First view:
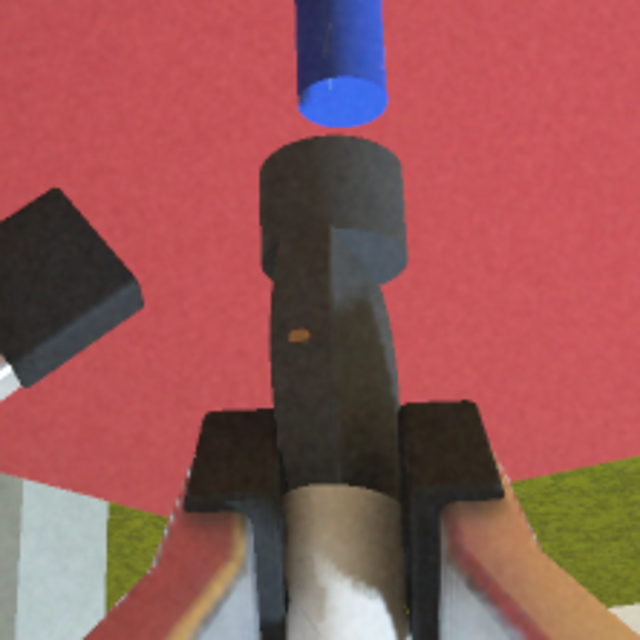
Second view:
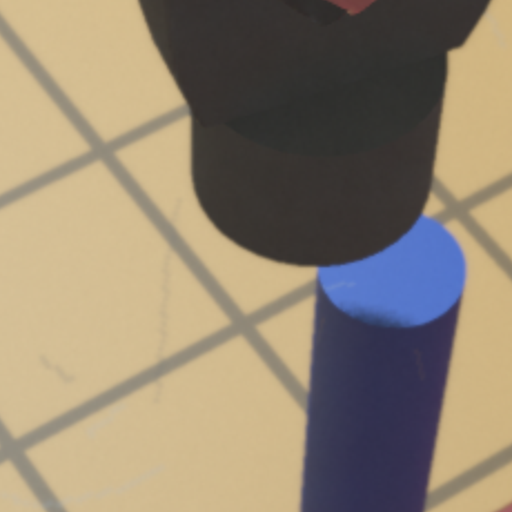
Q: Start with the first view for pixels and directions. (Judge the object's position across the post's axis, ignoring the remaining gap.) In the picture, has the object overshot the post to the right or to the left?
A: It has overshot to the left.

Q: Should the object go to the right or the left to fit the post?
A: It should go to the right.

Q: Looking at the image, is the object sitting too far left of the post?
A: Yes

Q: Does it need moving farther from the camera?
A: Yes.

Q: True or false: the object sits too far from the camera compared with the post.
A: False
